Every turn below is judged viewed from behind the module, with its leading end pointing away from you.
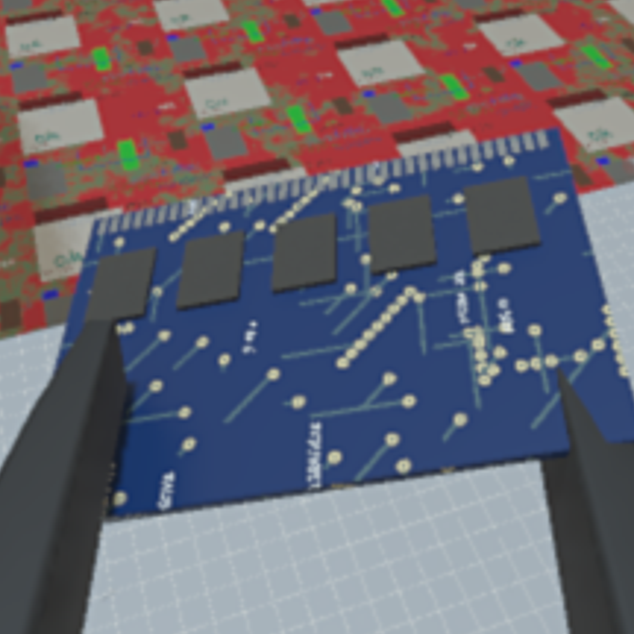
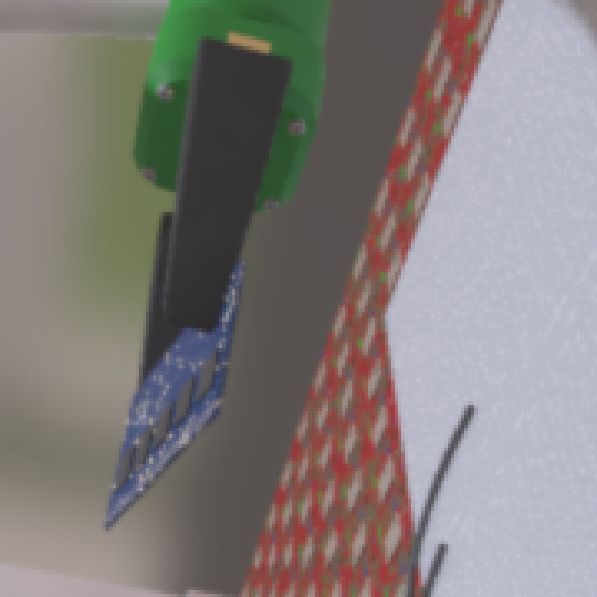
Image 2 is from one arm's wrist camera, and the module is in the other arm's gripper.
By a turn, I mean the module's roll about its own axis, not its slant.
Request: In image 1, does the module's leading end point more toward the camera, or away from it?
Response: Away
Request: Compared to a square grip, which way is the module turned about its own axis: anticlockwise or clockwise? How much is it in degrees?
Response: Anticlockwise, 16 degrees
